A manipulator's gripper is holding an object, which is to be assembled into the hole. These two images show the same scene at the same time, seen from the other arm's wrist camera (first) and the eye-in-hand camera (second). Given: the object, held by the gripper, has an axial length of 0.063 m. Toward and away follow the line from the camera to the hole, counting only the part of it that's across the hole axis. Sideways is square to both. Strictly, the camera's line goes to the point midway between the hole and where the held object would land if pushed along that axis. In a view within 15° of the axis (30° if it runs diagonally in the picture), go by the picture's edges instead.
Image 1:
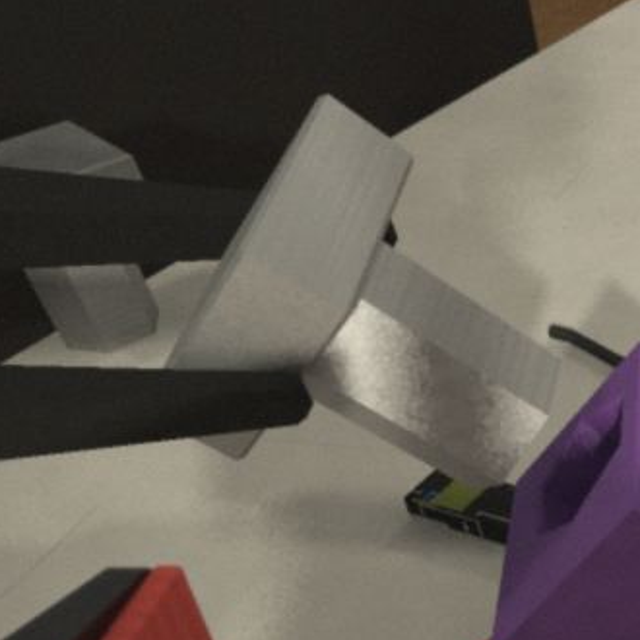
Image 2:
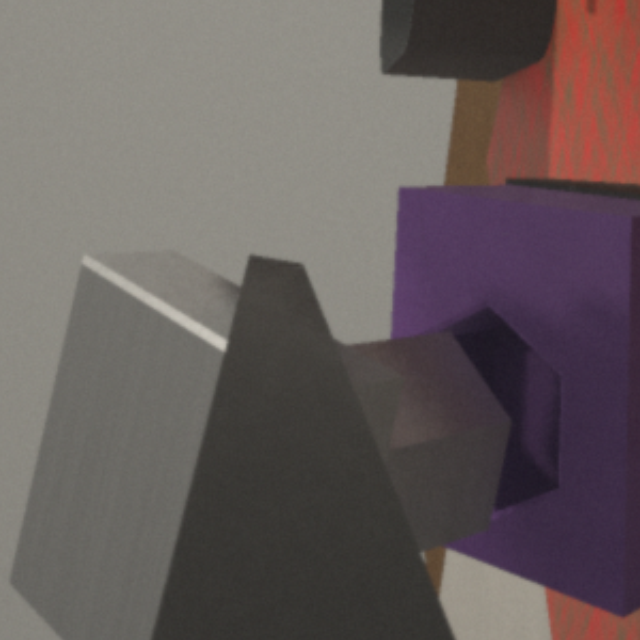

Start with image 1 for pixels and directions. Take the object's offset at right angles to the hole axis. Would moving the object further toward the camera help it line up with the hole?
Yes
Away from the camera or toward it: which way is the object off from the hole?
away
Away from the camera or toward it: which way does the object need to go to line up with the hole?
toward
